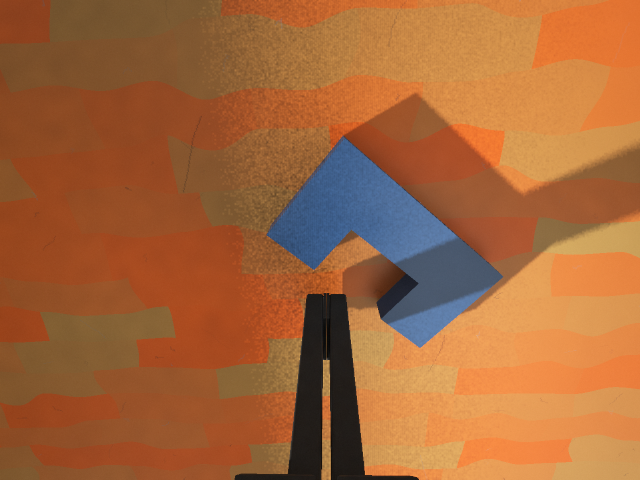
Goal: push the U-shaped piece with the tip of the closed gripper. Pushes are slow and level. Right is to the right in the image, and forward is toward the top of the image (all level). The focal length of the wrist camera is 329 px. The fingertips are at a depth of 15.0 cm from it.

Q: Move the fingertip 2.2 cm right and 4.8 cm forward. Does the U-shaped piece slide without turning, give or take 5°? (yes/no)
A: no

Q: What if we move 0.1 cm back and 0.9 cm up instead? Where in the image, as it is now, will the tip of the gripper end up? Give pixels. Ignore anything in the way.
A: (326, 327)

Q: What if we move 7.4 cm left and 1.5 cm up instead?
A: (150, 331)
